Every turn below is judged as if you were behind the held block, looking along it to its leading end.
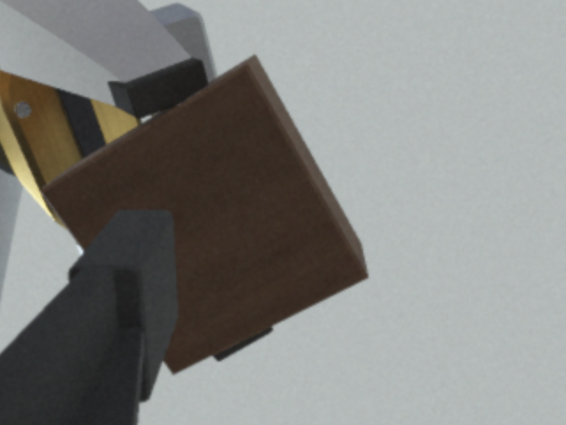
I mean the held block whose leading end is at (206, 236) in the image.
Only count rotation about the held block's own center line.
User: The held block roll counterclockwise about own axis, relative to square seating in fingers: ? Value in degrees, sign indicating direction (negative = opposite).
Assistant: -19
